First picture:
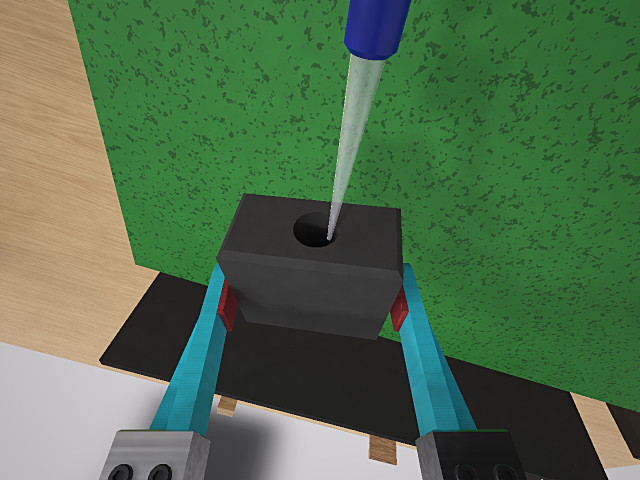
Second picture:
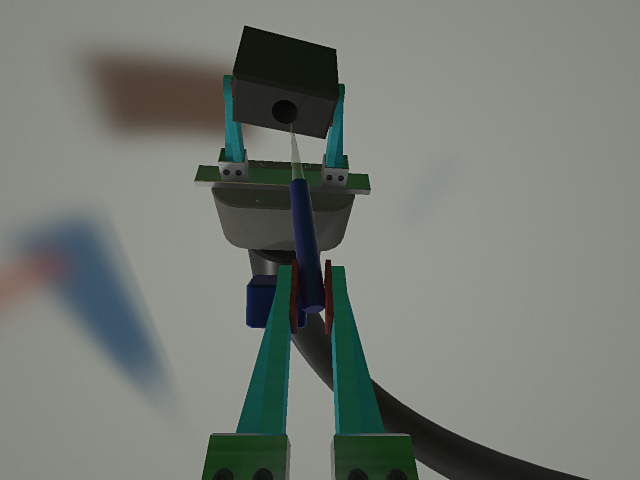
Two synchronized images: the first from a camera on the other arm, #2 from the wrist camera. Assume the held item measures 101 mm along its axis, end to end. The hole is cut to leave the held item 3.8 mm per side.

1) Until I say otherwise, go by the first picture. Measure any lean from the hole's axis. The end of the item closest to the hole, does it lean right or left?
It leans left.

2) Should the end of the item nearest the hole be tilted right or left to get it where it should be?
right

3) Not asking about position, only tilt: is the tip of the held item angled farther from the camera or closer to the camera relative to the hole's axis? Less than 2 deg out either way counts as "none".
closer

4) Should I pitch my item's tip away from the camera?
Yes.

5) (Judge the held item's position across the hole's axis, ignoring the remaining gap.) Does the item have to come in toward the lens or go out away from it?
out
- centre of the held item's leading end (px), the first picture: [329, 238]
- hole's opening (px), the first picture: [316, 228]
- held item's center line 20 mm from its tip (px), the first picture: [342, 176]
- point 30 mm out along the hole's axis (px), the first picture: [316, 132]
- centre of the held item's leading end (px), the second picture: [291, 124]
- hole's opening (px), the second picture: [285, 112]
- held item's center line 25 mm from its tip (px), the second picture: [295, 156]
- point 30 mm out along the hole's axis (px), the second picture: [281, 154]
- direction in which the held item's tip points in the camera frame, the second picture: [-0.11, -0.83, 0.55]
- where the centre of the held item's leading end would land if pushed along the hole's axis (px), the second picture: [291, 121]
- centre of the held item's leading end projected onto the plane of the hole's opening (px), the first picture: [328, 243]

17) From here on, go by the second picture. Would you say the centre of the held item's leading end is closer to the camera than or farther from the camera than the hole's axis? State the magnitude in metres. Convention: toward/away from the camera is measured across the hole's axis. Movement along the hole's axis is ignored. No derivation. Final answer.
0.0050 m farther

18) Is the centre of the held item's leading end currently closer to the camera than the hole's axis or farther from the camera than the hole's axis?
farther

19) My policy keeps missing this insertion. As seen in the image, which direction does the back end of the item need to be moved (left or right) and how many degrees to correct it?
Left, 6 degrees

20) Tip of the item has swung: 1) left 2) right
1
